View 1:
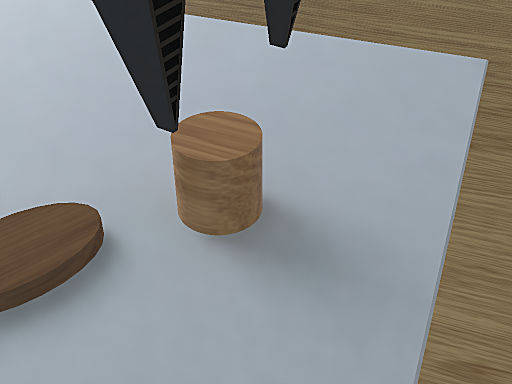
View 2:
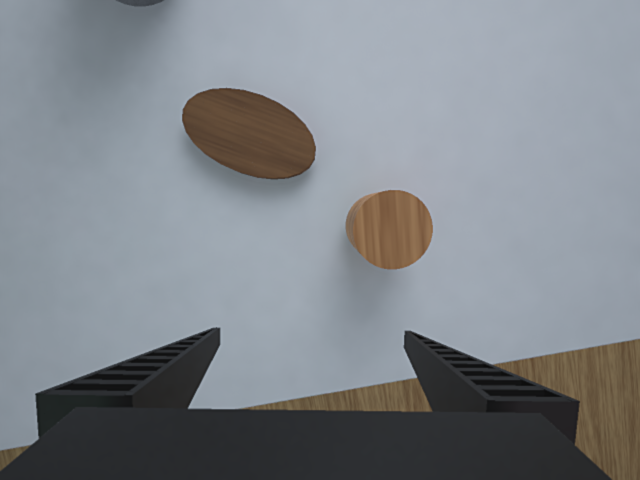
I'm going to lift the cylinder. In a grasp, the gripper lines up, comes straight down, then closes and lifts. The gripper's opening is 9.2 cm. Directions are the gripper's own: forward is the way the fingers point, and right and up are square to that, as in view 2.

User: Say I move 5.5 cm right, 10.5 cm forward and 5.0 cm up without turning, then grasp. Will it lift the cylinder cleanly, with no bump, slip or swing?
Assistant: Yes

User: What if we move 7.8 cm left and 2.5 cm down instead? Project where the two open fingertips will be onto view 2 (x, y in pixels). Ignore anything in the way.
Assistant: [65, 381] and [249, 384]

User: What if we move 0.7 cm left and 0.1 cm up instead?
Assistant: [205, 334] and [389, 337]

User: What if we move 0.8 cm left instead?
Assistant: [204, 335] and [388, 338]
